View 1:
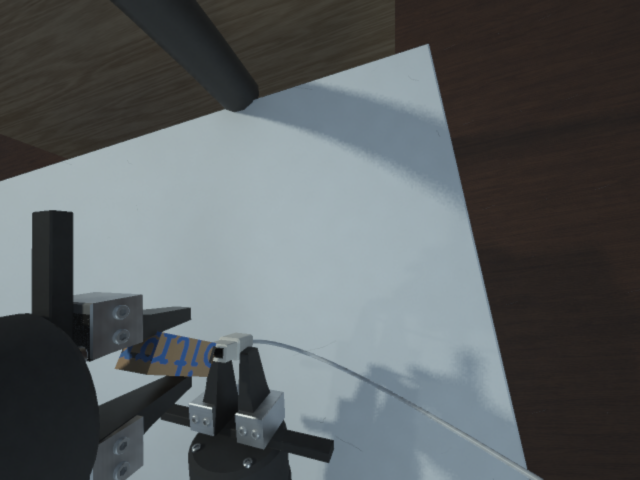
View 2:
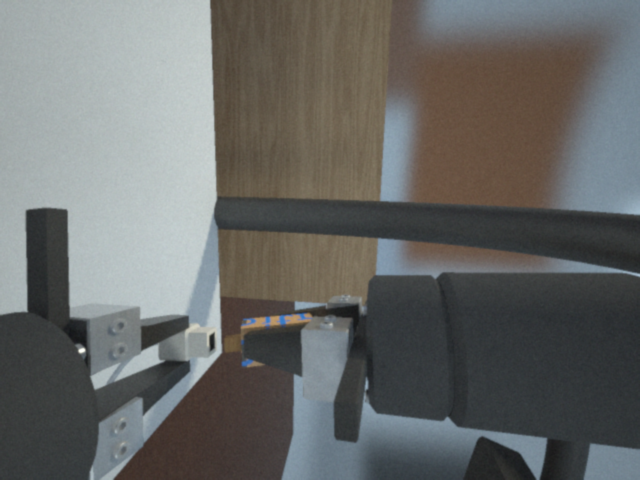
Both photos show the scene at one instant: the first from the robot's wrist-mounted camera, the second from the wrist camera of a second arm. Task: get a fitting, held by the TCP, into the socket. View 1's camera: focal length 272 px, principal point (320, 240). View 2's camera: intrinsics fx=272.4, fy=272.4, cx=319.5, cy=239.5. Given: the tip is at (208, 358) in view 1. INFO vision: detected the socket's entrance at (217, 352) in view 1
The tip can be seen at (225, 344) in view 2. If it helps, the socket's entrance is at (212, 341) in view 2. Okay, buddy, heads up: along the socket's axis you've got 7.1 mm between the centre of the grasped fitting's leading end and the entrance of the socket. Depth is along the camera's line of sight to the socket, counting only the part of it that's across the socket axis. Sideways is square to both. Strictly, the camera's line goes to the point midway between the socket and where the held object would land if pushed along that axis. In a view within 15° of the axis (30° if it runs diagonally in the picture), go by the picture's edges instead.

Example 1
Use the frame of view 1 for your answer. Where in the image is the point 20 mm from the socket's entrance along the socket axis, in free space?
(188, 363)
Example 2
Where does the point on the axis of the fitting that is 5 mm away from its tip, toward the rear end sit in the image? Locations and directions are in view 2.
(236, 342)
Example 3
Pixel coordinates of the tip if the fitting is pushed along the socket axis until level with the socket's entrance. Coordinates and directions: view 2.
(210, 343)
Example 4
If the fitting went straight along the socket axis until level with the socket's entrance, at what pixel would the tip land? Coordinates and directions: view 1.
(217, 355)
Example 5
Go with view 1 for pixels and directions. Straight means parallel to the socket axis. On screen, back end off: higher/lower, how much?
Higher, 17°
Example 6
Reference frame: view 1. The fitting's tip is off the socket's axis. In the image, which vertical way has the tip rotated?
Down
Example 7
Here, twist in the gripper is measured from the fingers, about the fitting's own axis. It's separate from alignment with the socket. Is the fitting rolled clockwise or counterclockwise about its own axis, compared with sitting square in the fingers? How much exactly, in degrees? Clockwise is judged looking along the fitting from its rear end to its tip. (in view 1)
0°
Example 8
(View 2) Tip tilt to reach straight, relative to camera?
17° away from the camera.
